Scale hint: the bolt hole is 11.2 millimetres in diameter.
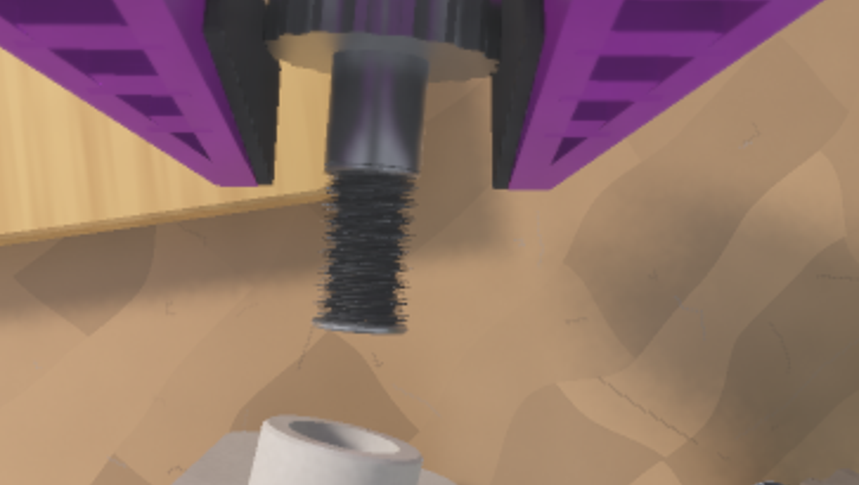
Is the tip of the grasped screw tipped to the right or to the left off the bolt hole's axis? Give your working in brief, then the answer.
Tip at [359, 329]
30 mm back along its center line: [383, 28]
If it were straight, that would be at [427, 35]
The difference has a component of 44.1 px to the left
At about 10.03 px/mm, that's 44.1 / 10.03 = 4.4 mm
Its tail end leans asin(4.4 / 30) = 8° that way, so its tip points to the right
Final answer: Right
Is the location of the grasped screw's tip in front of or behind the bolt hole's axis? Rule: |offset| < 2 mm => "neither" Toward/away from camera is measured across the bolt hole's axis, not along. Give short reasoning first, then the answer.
Tip at [359, 329], bolt hole at [344, 436]
Gap along the axis ≈ 10.6 mm
Pushed straight in, it lands at [335, 435]
Its miss has a component of 0.9 px toward the viewer
Scale that way ≈ 1.87 px/mm
Offset = 0.9 / 1.87 = 0.5 mm
Final answer: neither
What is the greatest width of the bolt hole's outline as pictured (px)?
113
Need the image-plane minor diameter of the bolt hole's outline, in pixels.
21
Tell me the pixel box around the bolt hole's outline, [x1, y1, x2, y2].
[288, 421, 399, 453]
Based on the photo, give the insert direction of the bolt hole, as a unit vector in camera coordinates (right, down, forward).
[-0.22, 0.97, -0.04]
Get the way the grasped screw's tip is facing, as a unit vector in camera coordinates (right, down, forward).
[-0.08, 1.00, -0.04]
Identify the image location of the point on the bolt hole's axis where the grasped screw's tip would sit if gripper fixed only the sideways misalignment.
[368, 331]
